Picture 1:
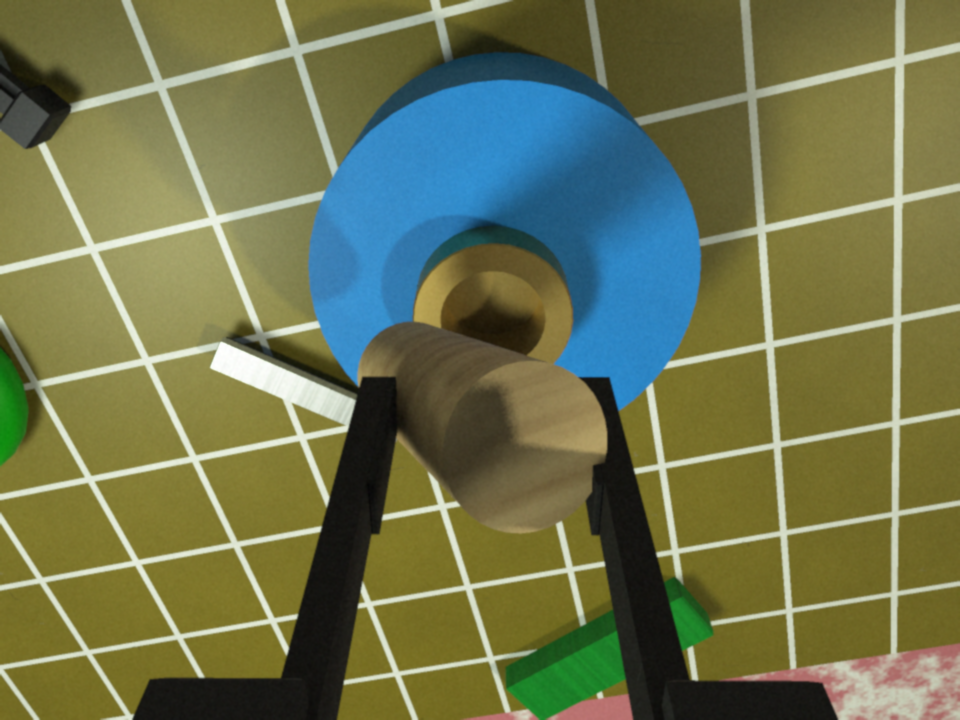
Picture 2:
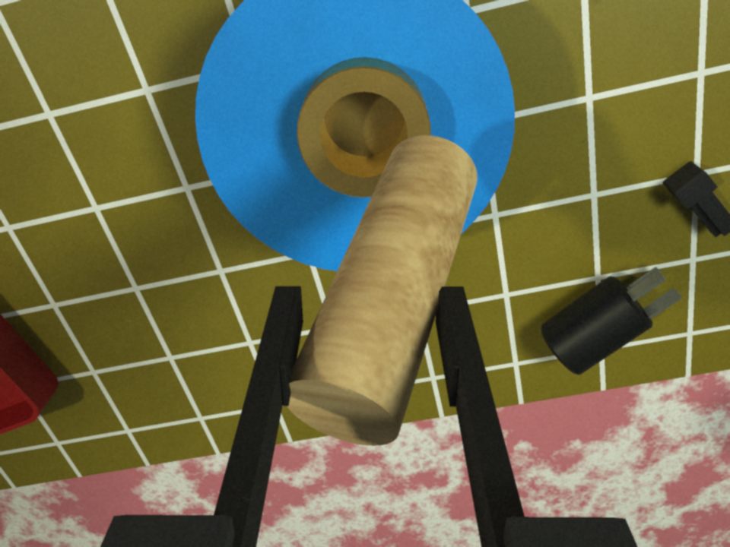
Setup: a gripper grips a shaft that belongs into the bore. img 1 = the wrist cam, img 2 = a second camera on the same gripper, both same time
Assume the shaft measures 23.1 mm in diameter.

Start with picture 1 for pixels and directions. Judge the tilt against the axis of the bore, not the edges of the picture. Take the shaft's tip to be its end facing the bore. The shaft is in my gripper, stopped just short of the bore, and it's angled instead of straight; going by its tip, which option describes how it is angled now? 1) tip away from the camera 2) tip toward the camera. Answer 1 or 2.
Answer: 1
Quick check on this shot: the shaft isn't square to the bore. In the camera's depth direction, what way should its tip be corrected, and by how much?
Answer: Toward the camera, 22°
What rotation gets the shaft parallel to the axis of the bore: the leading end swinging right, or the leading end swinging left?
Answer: right
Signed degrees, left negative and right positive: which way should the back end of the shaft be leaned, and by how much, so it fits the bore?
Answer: -16°
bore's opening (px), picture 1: (492, 320)
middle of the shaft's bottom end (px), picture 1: (411, 375)
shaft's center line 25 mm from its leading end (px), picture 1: (440, 393)
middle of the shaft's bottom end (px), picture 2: (432, 172)
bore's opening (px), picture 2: (363, 136)
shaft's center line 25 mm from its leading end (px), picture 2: (405, 242)
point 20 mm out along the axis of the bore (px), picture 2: (363, 159)
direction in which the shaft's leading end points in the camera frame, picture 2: [0.31, -0.74, 0.60]
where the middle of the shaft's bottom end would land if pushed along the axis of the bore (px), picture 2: (423, 137)
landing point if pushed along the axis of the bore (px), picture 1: (420, 318)
